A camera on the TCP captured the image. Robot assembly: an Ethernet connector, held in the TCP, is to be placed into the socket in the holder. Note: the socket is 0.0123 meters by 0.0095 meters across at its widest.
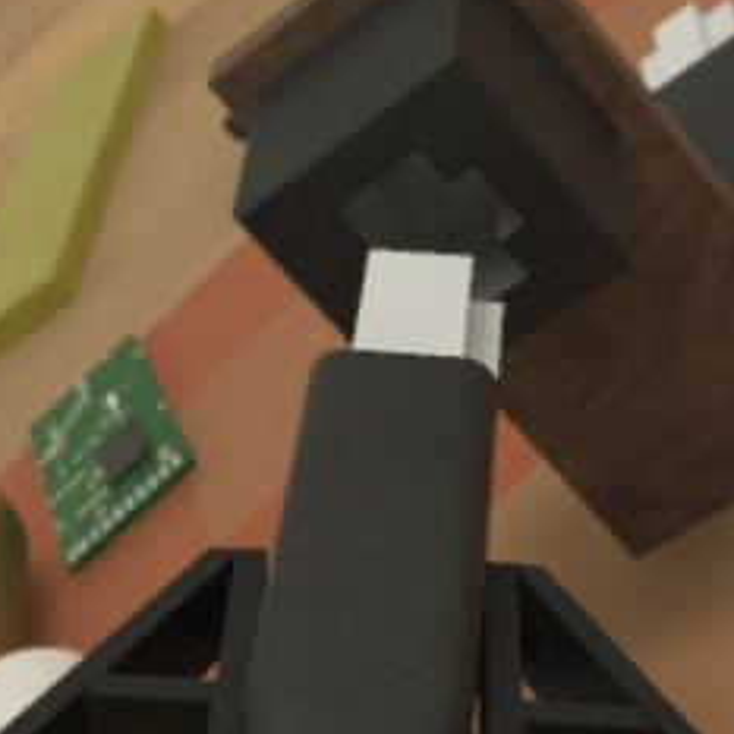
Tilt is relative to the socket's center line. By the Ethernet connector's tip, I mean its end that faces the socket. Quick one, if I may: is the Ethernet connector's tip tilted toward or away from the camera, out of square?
Toward
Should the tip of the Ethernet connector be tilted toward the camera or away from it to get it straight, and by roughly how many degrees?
Away from the camera, 2°
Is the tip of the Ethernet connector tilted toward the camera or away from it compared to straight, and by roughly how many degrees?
Toward the camera, 2°
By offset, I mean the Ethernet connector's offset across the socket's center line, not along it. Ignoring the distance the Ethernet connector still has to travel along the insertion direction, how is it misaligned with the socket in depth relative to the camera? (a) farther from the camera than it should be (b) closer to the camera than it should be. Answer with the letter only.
a
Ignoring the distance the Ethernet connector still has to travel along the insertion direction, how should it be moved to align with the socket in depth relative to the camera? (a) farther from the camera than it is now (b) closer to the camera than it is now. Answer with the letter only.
b
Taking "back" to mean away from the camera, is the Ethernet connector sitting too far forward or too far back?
too far back
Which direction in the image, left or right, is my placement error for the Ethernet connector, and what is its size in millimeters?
Left, 0.8 mm
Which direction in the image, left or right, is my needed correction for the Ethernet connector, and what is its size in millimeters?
Right, 0.8 mm
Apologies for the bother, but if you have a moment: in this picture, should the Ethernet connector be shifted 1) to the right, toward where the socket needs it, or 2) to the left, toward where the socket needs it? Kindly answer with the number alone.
1
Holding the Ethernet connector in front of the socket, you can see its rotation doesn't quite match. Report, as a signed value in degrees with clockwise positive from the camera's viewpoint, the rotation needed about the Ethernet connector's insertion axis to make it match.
-41 degrees
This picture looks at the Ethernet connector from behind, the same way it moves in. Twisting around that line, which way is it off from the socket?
Clockwise.
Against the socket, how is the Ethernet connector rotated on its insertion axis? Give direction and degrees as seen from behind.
Clockwise 41°
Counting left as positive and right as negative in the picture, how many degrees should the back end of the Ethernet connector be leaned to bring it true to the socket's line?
-2°
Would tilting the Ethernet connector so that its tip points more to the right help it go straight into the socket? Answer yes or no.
no
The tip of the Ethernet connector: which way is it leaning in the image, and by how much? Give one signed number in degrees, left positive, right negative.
-2°
